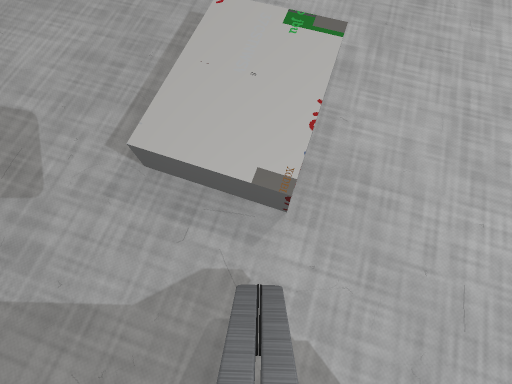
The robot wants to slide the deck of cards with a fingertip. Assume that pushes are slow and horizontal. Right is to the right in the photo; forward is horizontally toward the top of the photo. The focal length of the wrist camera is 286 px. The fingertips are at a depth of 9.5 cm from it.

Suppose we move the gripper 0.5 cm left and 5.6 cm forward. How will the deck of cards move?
It slides along with almost no turn.
